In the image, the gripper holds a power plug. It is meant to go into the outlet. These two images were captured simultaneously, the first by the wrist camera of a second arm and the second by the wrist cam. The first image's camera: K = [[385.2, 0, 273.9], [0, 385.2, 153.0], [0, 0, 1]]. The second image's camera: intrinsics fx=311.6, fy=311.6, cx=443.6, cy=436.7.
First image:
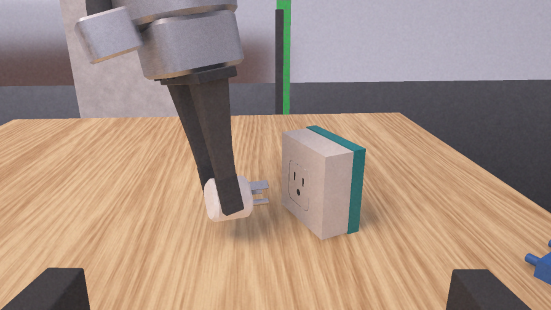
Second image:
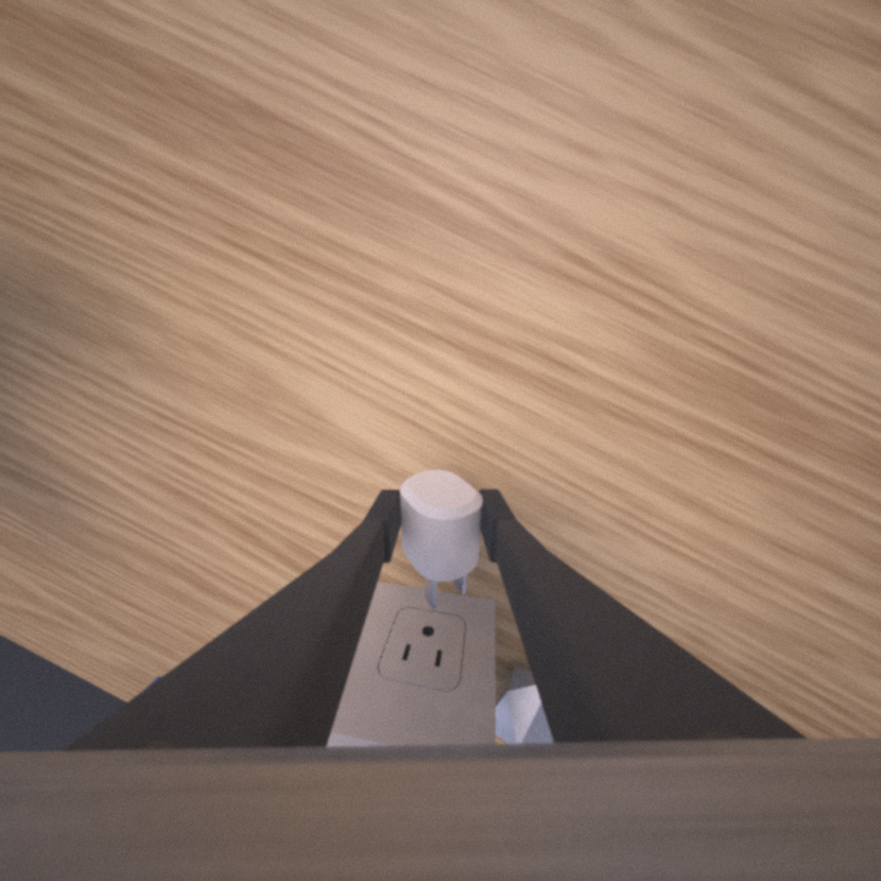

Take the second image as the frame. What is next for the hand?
Swing the power plug's rear end 5 deg away from the camera, pivoting on its leading end. Turn it 40 deg clockwise, as seen from its rear end. Move the power plug 0.004 m left and 0.002 m toward the camera. Then push it straight in.

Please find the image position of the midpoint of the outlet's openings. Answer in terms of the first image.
(298, 185)

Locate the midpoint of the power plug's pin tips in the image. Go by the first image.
(266, 193)

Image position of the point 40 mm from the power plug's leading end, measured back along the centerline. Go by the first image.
(215, 199)

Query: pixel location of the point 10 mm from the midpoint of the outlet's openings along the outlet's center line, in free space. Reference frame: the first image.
(287, 187)

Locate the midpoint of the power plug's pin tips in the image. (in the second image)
(438, 586)

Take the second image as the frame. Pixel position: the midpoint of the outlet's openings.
(425, 643)

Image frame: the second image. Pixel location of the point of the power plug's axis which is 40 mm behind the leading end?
(440, 498)

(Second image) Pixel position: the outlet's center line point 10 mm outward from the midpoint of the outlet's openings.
(426, 623)

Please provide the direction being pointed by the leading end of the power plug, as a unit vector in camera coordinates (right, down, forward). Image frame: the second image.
[-0.02, 0.93, 0.36]

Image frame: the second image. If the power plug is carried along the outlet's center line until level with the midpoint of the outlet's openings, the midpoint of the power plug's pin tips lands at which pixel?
(435, 638)

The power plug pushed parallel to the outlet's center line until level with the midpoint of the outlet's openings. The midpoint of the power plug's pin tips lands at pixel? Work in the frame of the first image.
(296, 186)

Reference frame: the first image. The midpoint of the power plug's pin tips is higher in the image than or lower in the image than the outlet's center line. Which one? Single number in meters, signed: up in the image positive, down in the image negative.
-0.001
